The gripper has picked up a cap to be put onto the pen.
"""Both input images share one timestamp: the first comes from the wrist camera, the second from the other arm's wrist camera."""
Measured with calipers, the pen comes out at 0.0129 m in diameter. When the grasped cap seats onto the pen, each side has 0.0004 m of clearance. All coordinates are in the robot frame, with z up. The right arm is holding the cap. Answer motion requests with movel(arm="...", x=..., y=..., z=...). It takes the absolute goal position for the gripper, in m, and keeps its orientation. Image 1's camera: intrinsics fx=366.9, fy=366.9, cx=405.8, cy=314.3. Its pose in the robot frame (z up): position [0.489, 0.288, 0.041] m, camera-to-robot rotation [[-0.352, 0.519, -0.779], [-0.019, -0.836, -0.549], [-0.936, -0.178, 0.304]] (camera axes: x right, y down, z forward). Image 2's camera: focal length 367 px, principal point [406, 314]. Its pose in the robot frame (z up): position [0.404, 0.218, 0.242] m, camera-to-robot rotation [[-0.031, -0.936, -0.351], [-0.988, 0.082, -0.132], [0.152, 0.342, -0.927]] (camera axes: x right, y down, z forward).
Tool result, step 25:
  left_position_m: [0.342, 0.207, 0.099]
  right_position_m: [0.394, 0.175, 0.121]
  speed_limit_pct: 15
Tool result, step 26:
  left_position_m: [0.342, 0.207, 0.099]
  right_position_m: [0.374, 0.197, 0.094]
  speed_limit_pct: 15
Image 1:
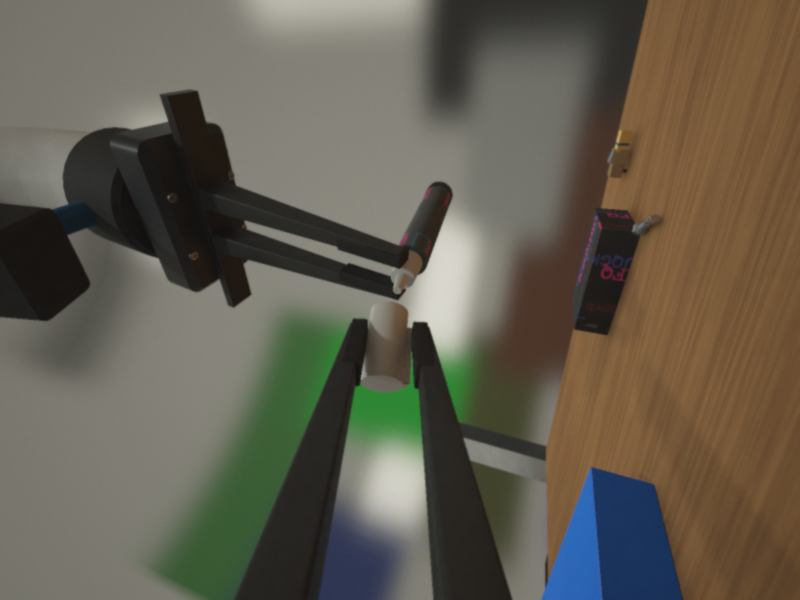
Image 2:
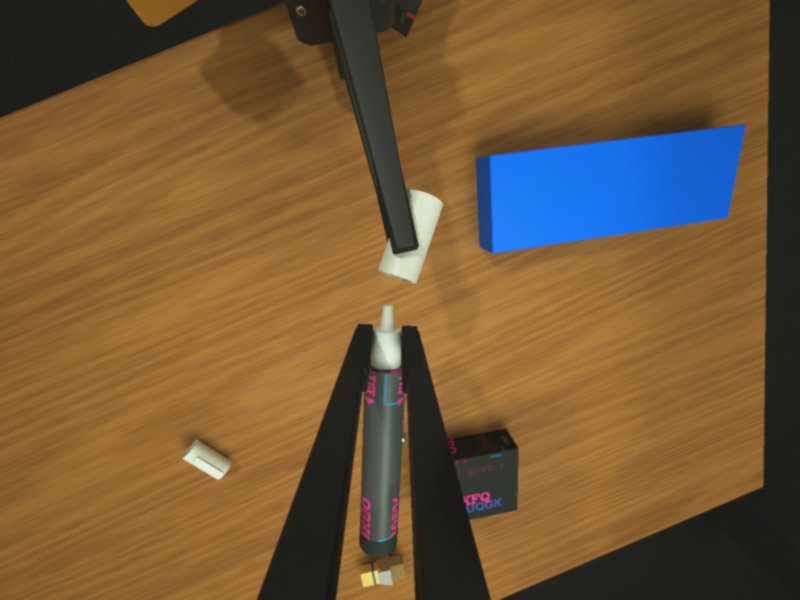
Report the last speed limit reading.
15%

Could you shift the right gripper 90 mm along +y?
movel(arm="right", x=0.374, y=0.287, z=0.094)
